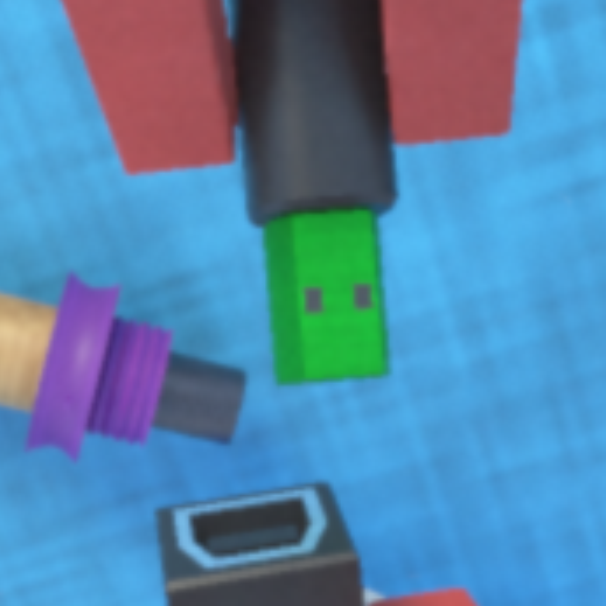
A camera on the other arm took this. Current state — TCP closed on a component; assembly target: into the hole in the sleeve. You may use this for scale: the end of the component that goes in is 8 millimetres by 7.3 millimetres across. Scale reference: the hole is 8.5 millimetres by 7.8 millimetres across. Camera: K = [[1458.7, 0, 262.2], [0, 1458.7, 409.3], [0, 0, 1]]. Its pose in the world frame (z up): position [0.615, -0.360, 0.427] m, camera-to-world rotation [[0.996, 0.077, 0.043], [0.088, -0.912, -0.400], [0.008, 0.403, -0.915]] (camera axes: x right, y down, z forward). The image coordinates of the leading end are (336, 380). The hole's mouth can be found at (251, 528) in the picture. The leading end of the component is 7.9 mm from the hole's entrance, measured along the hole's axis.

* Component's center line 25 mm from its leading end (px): (307, 38)
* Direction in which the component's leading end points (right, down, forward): [0.08, 1.00, 0.00]
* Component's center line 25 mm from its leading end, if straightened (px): (298, 31)
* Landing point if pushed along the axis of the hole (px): (346, 479)

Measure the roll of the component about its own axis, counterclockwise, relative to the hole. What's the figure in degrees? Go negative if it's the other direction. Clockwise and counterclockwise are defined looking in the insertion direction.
2

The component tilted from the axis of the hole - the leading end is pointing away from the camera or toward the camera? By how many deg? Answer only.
Toward, 22 degrees

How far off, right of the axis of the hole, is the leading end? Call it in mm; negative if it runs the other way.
7.3

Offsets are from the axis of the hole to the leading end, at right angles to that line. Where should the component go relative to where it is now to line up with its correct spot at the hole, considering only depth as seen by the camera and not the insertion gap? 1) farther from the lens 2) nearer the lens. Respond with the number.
2

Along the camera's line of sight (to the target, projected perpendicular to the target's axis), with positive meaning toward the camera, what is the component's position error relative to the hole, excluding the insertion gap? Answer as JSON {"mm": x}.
{"mm": -6.3}

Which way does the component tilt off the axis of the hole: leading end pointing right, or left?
Left

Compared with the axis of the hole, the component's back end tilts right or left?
Right

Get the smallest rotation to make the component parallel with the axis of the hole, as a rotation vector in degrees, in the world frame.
[21, 5, 2]

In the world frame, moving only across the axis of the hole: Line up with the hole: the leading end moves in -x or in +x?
-x

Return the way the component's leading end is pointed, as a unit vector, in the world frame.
[0.16, -0.90, 0.40]
